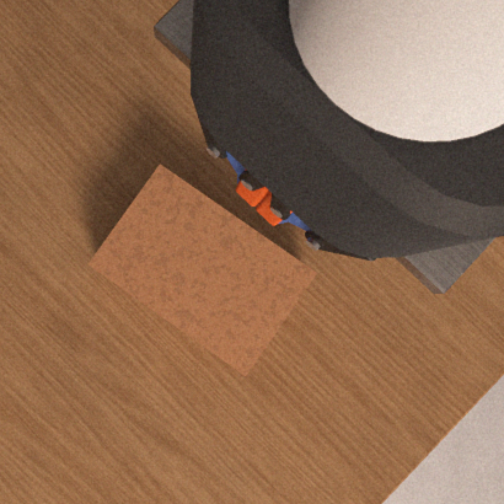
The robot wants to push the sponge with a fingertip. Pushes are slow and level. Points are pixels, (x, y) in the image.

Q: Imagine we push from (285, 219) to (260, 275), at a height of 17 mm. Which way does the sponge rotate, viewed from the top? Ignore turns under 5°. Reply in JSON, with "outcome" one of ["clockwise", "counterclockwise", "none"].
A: {"outcome": "clockwise"}
